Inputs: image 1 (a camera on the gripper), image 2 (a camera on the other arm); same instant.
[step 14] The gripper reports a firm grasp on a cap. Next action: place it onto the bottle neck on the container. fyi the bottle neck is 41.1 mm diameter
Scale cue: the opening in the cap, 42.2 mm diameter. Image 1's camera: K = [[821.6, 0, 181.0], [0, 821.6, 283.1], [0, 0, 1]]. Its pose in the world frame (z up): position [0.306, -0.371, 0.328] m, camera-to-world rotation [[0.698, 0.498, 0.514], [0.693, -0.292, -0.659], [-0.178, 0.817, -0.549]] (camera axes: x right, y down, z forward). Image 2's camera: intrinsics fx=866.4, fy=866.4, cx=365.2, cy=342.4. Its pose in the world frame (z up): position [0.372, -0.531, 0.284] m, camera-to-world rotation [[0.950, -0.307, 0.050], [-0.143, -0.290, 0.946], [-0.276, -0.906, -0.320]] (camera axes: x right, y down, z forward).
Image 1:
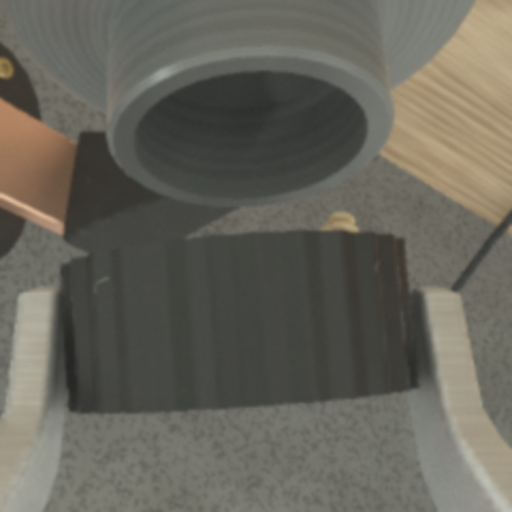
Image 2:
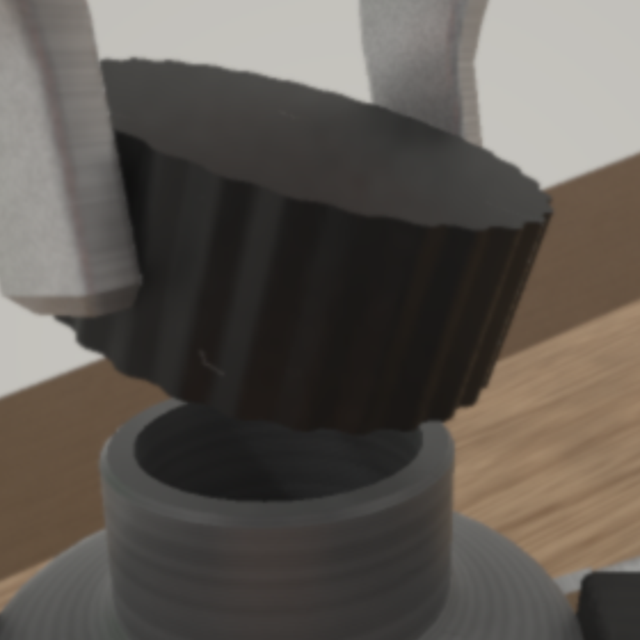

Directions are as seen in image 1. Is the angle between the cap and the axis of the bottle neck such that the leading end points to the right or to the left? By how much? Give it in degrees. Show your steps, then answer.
Leading end at (230, 258)
10 mm back along its center line: (236, 330)
If it were straight, that would be at (234, 326)
The difference has a component of 1.4 px to the right
At about 7.29 px/mm, that's 1.4 / 7.29 = 0.2 mm
Its back end leans asin(0.2 / 10) = 1° that way, so its leading end points to the left
So: 1 degree left

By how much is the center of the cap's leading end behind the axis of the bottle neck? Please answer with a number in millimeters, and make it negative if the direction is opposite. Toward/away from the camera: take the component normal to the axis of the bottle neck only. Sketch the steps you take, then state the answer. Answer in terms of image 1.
Image 1: leading end at (230, 258), bottle neck at (249, 143)
Image 2: leading end at (276, 307), bottle neck at (280, 435)
Let g be the gap along the axis, d the offset away from image 1's camera, and s the offset to the right in image 1
s ≈ -3.6 mm
In image 1 it looks 15.8 mm out along the axis: 0.85 g + 0.53 d + 0.01 s = 15.8
In image 2 it looks 13.6 mm out along the axis: 0.92 g - 0.24 d + 0.31 s = 13.6
Solving: g = 16.8 mm, d = 3.0 mm
So: 3.0

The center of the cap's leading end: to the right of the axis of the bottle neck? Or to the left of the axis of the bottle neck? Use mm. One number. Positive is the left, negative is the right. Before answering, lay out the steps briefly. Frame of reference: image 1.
Leading end at (230, 258), bottle neck at (249, 143)
Gap along the axis ≈ 16.8 mm
Pushed straight on, it lands at (225, 155)
Its miss has a component of 24.9 px to the left
Scale that way ≈ 6.85 px/mm
Offset = 24.9 / 6.85 = 3.6 mm
So: 3.6

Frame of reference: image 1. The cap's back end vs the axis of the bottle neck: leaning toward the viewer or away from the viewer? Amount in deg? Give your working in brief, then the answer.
If it were straight, the cap would be seen about 66° from end-on
It's seen about 83° from end-on
Its back end leans 83 - 66 = 17° away from the viewer, so its leading end points toward the viewer
So: 17 degrees away
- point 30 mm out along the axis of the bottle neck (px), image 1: (262, 340)
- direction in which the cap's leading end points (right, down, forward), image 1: [-0.07, -0.99, 0.09]
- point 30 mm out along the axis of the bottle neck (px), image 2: (272, 177)
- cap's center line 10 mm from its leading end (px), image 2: (298, 220)
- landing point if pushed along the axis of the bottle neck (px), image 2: (281, 451)

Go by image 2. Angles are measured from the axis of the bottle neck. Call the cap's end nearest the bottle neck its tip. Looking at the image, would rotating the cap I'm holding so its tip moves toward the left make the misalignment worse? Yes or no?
Yes

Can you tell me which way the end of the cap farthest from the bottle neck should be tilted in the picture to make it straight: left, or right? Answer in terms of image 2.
Left
